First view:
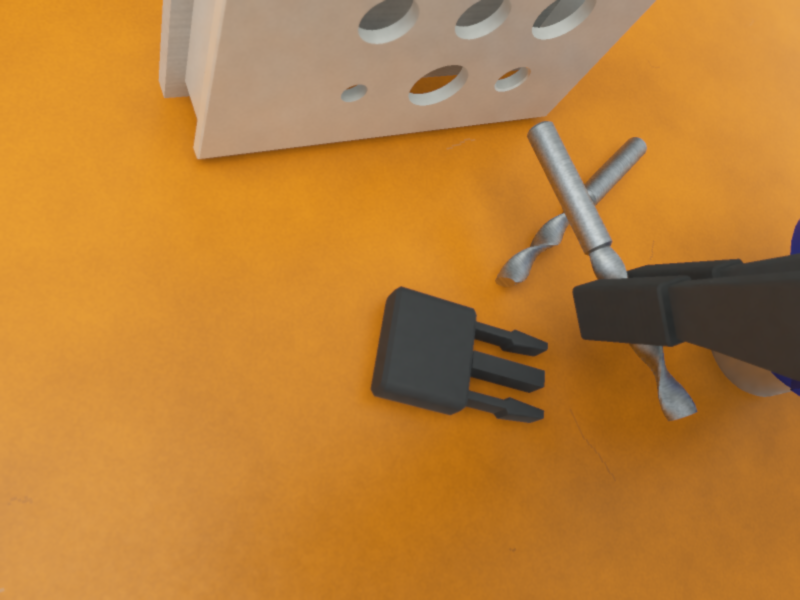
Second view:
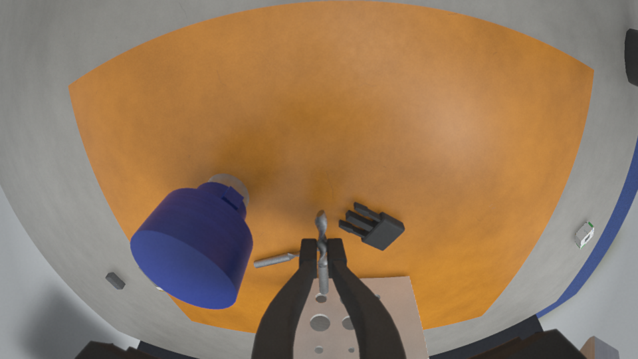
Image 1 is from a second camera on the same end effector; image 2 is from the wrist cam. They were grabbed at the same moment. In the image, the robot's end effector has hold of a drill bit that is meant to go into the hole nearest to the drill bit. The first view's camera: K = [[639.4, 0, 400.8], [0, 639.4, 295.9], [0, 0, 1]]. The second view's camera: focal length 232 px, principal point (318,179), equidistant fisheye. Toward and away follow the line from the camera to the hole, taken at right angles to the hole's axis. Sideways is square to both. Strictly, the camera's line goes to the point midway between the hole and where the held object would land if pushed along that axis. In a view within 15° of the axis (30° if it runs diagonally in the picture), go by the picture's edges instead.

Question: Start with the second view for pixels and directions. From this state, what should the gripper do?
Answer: Tilt the drill bit's back end 2 degrees right, pivoting on its leading end. Shift the drill bit 2.2 mm left and 3.5 mm farther from the camera. Then push it straight in.
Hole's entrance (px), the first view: (512,79)
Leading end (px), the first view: (538,127)
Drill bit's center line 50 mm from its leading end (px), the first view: (630,312)
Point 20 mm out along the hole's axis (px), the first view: (543,146)
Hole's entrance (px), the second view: (321,297)
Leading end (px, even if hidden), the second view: (324,291)
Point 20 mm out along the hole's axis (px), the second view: (321,284)
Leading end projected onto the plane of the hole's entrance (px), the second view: (323,301)
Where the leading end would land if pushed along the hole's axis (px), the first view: (512,71)
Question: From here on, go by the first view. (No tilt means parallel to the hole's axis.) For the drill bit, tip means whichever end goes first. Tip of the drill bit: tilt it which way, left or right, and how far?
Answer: 2° to the right
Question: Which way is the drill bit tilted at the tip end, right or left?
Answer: Left
